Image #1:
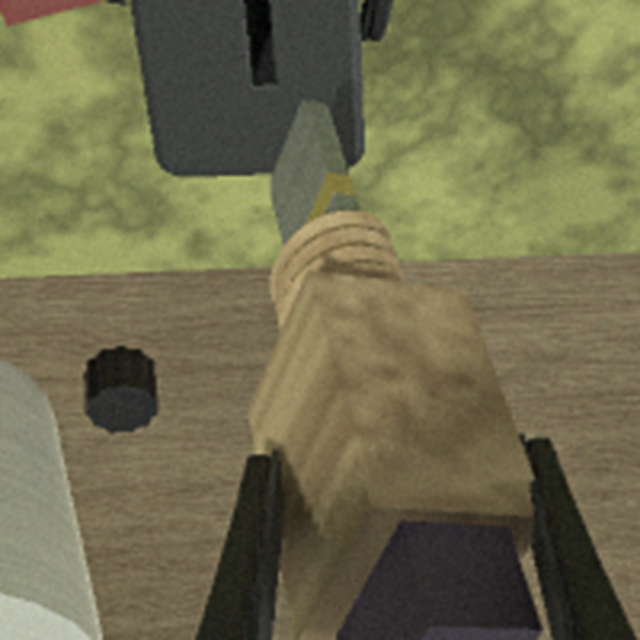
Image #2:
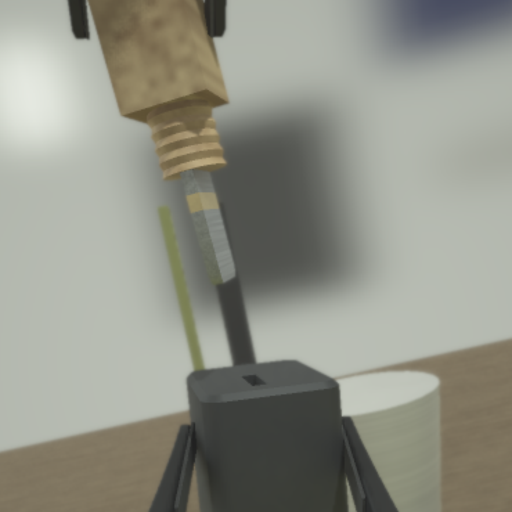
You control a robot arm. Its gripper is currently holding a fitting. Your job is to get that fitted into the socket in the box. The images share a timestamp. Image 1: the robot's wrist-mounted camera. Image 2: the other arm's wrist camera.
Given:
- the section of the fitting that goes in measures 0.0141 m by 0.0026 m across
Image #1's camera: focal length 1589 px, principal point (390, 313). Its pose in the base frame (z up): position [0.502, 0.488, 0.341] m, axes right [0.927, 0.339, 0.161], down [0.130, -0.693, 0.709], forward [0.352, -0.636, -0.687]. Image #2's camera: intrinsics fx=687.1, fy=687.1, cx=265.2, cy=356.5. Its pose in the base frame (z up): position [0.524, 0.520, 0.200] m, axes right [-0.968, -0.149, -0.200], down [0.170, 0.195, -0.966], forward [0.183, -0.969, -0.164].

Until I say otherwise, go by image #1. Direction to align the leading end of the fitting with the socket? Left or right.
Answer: Left

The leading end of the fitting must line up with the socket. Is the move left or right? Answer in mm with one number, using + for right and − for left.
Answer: -4

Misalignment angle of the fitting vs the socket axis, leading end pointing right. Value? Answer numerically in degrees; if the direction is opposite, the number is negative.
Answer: -10

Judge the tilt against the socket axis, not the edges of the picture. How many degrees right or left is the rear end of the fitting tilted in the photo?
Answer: 10° right.

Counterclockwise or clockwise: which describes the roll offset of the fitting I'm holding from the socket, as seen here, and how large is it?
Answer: Clockwise, 22°.

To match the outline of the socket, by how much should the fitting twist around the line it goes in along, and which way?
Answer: Anticlockwise, 22°.

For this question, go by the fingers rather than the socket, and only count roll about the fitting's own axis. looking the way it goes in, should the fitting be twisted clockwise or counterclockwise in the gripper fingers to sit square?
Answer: counterclockwise

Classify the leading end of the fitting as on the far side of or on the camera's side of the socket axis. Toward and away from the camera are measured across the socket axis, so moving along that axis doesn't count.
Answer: Camera's side

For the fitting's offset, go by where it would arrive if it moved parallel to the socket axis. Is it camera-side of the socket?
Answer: Yes.

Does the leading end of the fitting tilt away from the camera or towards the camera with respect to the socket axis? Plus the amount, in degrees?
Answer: 1° away

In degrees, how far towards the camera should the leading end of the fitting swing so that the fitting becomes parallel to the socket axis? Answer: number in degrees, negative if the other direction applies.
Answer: 1
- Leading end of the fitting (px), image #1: (295, 140)
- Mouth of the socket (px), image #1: (260, 41)
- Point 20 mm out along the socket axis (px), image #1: (258, 140)
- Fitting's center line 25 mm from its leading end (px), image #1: (335, 283)
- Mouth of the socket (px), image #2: (253, 379)
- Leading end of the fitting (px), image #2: (224, 280)
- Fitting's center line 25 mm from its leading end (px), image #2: (192, 161)
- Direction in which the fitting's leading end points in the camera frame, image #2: [0.25, 0.95, 0.18]
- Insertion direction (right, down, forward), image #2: [0.09, 0.99, 0.14]
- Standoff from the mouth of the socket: 22 mm
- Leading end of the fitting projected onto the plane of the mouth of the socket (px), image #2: (234, 382)
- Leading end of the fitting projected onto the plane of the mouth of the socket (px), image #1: (294, 31)

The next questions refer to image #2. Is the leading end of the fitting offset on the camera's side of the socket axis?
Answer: Yes
